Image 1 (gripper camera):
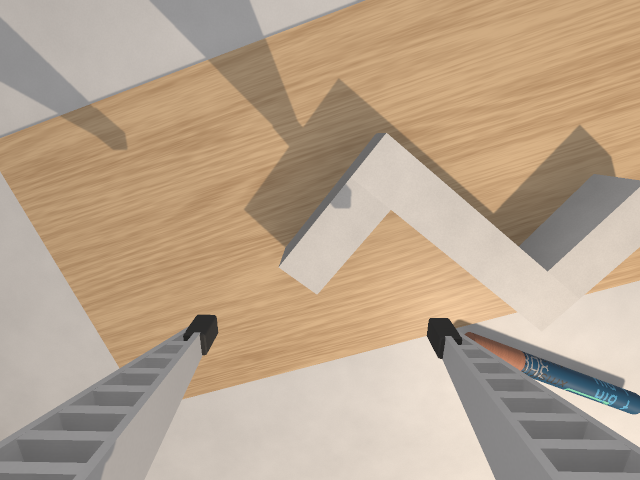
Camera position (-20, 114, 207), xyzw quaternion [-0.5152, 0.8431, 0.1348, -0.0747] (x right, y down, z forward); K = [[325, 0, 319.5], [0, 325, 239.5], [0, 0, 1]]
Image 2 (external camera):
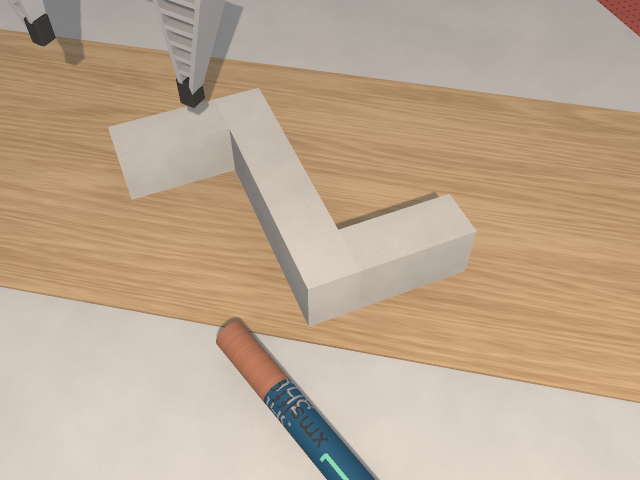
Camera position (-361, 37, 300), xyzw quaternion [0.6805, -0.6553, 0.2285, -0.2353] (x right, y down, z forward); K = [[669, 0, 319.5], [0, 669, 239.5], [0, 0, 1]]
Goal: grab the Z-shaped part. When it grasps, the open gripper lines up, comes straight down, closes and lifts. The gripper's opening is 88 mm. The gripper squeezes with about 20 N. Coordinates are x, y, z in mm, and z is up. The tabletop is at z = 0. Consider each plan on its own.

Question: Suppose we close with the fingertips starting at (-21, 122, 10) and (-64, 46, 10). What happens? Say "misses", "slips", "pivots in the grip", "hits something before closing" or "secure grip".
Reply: slips

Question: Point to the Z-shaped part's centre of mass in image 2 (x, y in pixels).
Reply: (281, 196)

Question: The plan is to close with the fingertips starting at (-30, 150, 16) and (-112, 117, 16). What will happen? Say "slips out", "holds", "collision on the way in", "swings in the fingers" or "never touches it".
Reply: holds
